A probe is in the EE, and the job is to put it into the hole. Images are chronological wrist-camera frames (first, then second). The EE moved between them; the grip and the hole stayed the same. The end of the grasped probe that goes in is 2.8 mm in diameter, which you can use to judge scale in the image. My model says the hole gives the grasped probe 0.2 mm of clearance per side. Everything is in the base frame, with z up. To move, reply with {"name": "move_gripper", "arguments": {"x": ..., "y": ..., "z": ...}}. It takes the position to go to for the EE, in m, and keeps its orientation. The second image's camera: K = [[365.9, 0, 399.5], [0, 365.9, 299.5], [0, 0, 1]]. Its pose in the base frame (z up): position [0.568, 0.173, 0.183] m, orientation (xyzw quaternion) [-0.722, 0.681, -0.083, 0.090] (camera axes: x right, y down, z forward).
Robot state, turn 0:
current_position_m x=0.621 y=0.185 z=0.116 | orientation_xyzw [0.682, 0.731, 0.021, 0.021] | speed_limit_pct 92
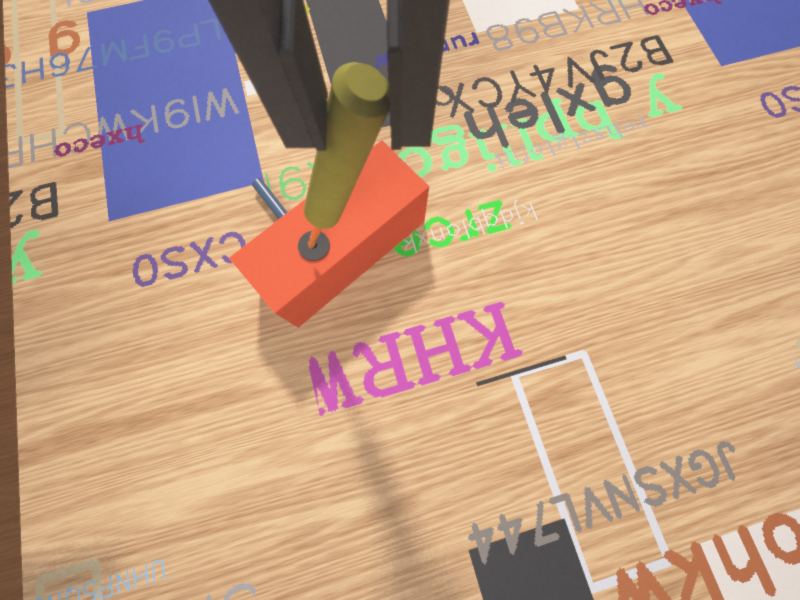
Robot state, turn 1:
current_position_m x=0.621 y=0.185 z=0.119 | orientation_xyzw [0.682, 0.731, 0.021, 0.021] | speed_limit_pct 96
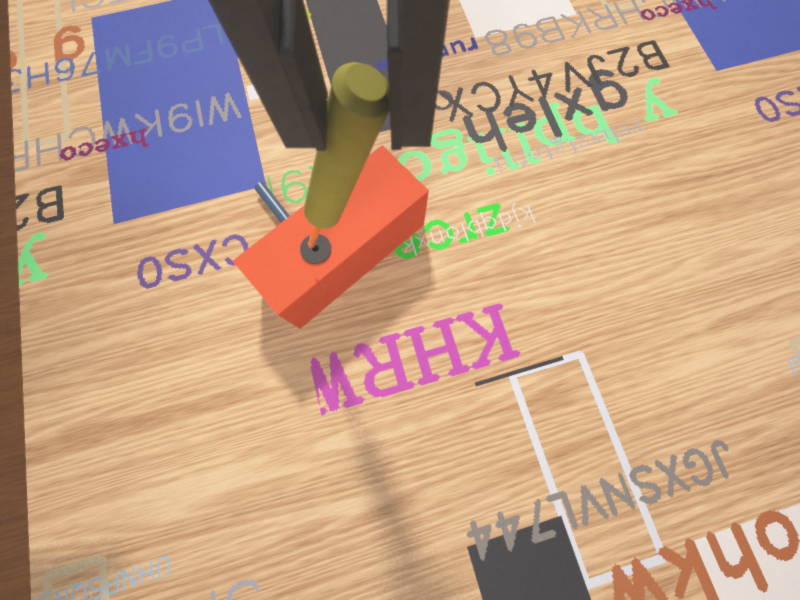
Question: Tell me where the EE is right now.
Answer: x=0.621 y=0.185 z=0.119
